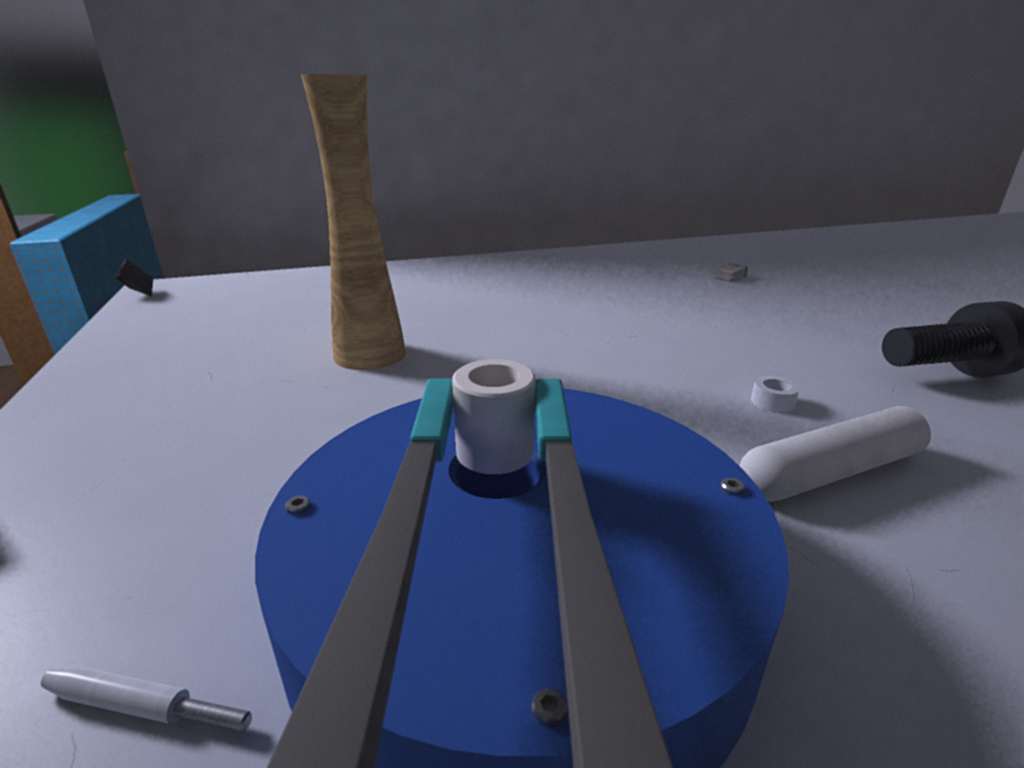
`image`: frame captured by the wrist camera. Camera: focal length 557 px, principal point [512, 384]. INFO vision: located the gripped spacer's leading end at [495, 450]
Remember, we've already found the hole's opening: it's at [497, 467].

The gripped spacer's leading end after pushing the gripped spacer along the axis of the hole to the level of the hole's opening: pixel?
[495, 467]

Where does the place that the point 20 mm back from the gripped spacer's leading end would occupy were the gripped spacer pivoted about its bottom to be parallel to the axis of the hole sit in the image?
[494, 389]

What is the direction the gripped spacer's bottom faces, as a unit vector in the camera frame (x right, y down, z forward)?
[0.00, 0.89, 0.46]

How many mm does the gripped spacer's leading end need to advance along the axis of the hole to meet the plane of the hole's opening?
5.8 mm

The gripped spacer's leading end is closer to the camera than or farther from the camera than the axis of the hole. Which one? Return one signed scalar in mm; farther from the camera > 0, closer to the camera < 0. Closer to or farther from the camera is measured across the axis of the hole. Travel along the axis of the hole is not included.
0.2

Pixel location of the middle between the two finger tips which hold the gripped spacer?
[494, 389]

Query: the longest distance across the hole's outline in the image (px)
84 px

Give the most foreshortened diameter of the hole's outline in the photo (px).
50 px

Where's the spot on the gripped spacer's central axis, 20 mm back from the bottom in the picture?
[494, 389]

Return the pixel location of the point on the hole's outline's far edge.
[497, 444]

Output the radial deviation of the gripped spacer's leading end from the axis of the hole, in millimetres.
0.6 mm
